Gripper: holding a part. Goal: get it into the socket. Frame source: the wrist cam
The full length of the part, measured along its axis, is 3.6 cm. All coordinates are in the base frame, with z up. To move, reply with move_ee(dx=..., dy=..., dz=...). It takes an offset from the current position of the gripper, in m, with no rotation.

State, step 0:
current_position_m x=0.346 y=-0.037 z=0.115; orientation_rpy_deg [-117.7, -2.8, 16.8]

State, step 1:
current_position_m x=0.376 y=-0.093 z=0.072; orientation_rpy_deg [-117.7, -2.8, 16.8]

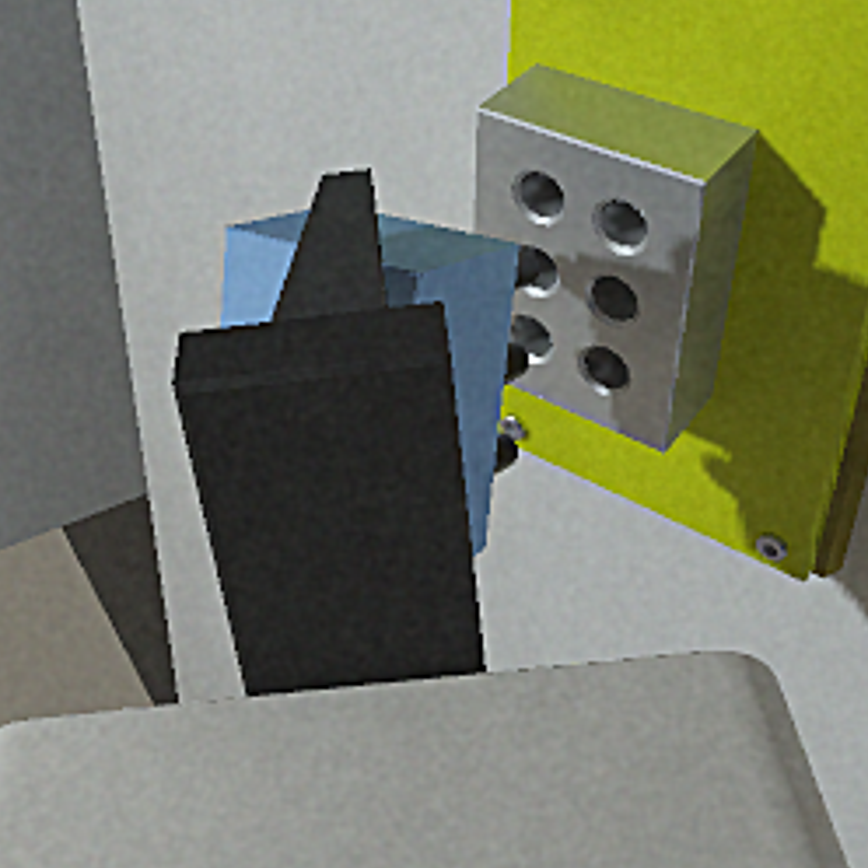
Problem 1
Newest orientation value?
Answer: [-117.7, -2.8, 16.8]
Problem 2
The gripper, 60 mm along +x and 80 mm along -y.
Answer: move_ee(dx=0.060, dy=-0.080, dz=0.000)
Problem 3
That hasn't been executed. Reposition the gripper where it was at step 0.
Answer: move_ee(dx=-0.030, dy=0.056, dz=0.043)
